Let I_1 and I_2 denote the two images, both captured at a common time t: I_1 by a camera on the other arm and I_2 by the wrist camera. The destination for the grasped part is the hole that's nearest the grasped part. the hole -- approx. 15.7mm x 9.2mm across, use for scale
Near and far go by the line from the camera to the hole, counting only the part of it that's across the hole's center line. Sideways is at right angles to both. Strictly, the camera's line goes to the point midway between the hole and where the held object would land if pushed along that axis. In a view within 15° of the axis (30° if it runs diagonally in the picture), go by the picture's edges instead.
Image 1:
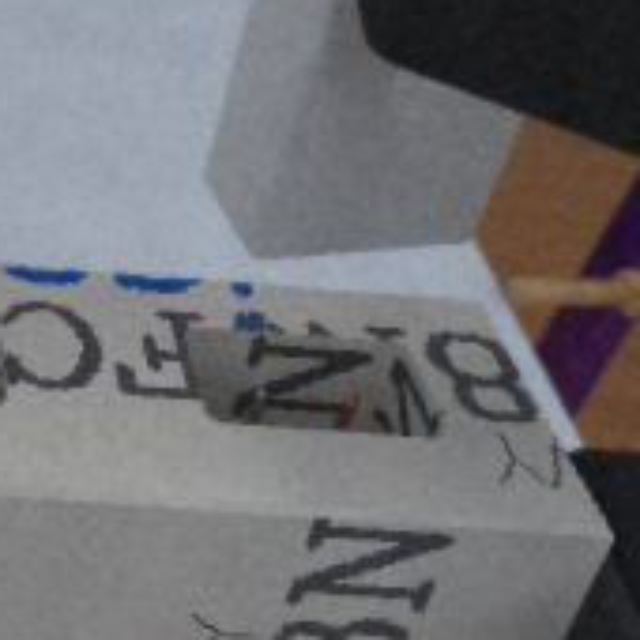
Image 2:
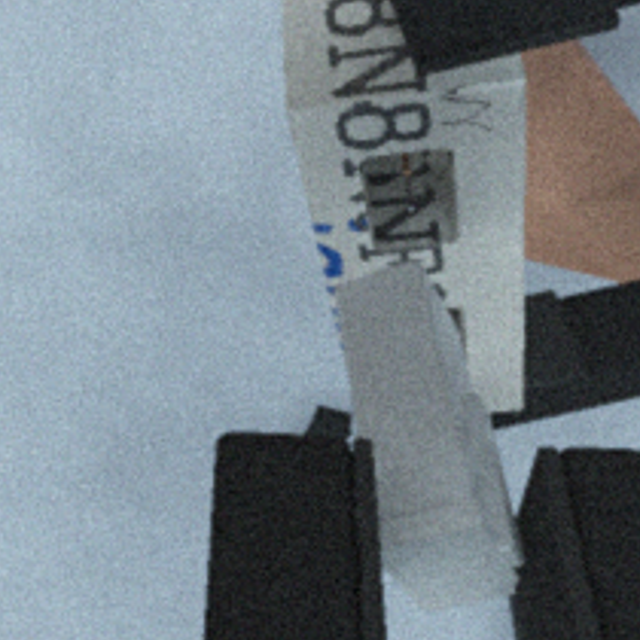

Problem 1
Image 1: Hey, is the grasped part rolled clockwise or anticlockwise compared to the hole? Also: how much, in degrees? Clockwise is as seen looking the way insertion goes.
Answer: 12.4° anticlockwise
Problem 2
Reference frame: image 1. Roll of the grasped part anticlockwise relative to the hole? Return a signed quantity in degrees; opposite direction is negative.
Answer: 12.4
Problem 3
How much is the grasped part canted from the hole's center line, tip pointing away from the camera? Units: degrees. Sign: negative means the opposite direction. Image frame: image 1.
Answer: 4.2
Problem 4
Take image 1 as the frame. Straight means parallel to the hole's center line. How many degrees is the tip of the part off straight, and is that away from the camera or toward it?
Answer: 4.2°, away from the camera
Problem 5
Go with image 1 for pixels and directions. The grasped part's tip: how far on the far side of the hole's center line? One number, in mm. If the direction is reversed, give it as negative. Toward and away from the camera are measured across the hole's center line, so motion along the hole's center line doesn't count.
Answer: 2
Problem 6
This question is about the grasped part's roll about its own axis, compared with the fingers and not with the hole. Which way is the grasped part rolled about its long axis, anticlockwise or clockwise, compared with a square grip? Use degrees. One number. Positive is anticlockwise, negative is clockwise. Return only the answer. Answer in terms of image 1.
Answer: 24.5
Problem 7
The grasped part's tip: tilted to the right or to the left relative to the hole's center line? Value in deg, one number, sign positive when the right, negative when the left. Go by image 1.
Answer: -1.6
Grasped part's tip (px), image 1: [333, 209]
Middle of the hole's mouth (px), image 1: [311, 380]
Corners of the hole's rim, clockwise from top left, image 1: [181, 325], [405, 342], [452, 439], [207, 422]
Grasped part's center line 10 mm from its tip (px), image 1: [378, 80]
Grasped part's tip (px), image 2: [398, 309]
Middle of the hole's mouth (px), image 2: [410, 202]
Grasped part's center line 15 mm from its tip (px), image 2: [427, 454]
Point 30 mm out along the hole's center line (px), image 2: [447, 482]
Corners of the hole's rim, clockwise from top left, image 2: [357, 158], [453, 146], [459, 242], [373, 252]
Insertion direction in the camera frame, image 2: [-0.01, -0.77, 0.63]
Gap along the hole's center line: 12 mm
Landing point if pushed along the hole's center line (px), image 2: [387, 211]
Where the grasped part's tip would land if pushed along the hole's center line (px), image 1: [288, 353]
